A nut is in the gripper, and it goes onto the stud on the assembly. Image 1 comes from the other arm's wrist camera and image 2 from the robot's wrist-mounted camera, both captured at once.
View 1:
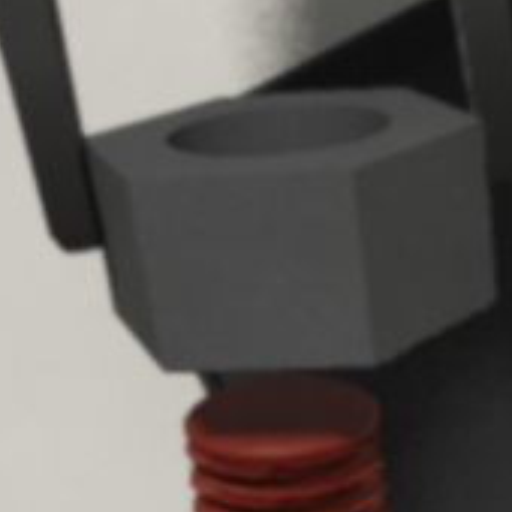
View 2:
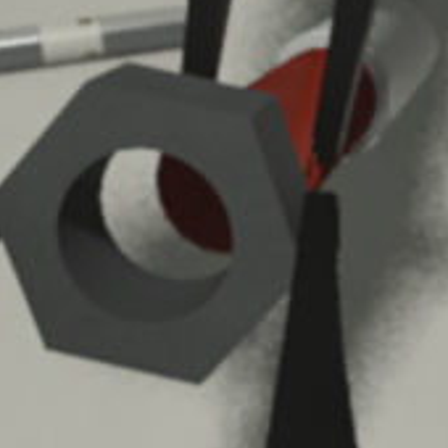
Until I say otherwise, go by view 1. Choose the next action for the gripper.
Tilt the nut's tail end 2.3° right, pivoting on its leading end. Shift the nut 3 mm left. Then guide it straight on.
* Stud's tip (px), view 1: (281, 409)
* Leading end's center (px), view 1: (303, 309)
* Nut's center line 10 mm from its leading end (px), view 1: (289, 206)
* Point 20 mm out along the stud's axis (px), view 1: (260, 208)
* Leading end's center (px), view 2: (180, 202)
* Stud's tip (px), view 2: (224, 185)
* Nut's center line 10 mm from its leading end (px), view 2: (160, 222)
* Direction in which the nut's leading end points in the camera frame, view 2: [0.09, -0.25, 0.96]
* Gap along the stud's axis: 10 mm
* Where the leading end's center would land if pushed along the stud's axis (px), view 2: (202, 185)
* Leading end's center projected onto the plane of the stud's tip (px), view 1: (312, 407)
